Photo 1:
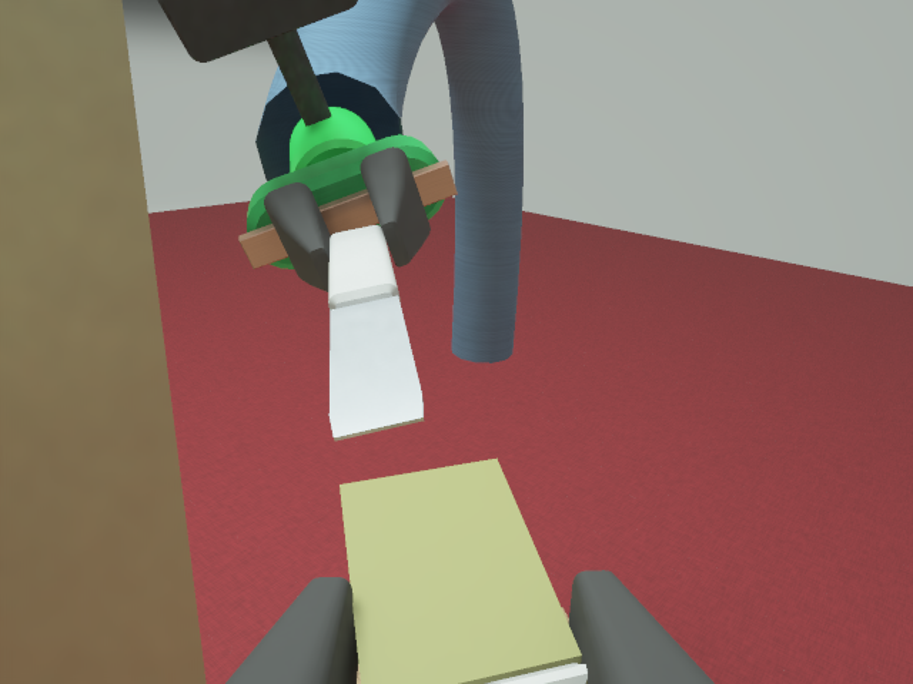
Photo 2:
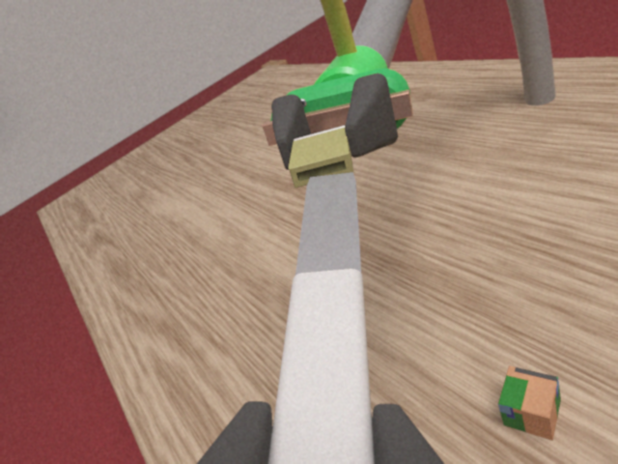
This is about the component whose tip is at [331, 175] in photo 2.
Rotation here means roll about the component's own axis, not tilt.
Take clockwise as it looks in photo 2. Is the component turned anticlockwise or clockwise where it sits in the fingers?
Anticlockwise
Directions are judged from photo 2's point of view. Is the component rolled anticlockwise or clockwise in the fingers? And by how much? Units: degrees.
Anticlockwise, 8°
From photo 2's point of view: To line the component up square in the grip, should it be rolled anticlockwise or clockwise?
Clockwise
